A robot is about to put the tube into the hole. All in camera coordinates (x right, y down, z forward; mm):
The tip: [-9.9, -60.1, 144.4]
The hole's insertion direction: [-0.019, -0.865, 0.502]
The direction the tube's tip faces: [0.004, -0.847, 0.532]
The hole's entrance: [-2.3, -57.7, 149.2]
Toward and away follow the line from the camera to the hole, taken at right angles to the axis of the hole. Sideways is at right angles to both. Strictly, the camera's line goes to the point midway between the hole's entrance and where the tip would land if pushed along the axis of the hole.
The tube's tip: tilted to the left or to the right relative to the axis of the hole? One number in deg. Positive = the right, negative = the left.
1.4

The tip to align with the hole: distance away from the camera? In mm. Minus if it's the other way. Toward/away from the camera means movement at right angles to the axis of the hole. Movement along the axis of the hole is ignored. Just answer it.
5

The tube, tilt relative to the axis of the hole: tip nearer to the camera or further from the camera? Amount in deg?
further, 1.9°

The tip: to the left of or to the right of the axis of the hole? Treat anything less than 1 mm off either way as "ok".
left
